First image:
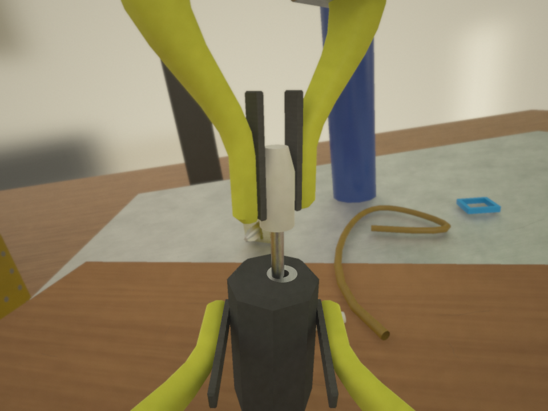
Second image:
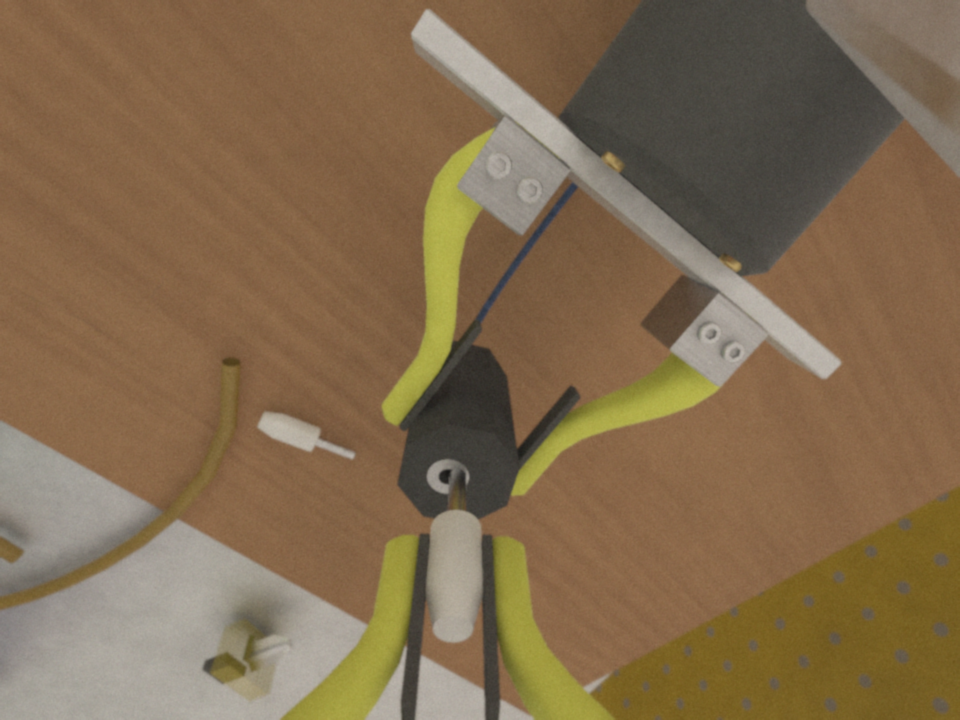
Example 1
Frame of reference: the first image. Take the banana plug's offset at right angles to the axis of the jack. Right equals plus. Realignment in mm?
1 mm
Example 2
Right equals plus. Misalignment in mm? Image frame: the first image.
-1 mm
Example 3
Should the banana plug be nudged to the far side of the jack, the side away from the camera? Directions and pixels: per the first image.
Yes
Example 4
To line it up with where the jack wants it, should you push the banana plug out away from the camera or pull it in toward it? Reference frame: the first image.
Push out
